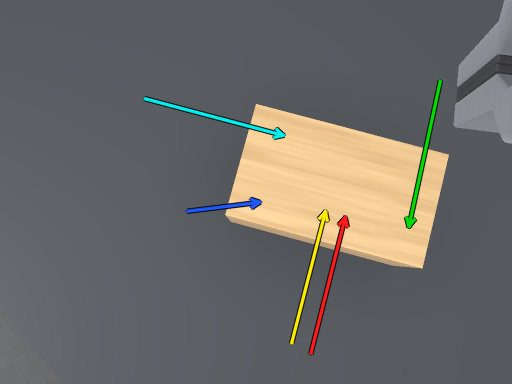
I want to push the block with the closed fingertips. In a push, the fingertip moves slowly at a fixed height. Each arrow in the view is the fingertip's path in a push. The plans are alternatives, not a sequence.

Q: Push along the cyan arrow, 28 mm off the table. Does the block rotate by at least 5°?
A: Yes.

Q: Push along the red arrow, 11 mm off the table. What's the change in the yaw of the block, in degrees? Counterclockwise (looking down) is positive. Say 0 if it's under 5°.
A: 15
